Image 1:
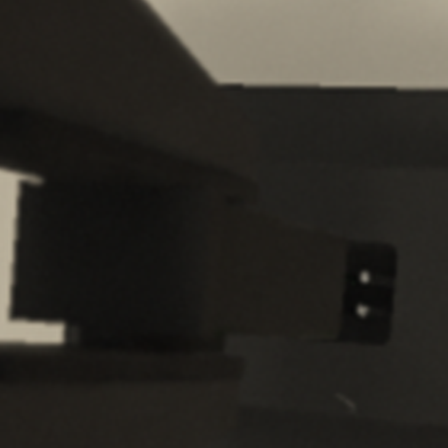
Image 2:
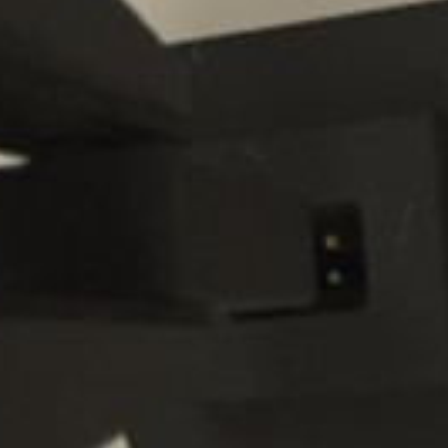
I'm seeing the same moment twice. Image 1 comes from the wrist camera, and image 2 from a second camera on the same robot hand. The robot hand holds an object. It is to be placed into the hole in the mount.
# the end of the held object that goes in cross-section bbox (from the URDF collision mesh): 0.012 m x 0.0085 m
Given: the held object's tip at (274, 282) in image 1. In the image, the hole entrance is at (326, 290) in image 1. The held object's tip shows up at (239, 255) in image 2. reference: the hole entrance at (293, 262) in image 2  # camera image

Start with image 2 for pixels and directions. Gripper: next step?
It's lined up and straight, so slide it straight in.
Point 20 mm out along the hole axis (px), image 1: (242, 277)
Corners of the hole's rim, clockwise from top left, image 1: (264, 235), (398, 243), (389, 347), (256, 336)
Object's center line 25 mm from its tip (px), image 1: (138, 261)
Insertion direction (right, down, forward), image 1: [0.36, -0.02, 0.93]
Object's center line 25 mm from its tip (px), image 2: (98, 237)
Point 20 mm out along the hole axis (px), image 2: (206, 251)
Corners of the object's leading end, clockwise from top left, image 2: (163, 209), (309, 191), (318, 303), (171, 317)
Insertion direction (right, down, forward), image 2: [0.36, -0.02, 0.93]
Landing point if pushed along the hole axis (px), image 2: (293, 262)
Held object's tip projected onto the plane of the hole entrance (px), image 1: (326, 290)
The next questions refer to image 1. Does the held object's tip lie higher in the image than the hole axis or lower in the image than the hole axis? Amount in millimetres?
0 mm
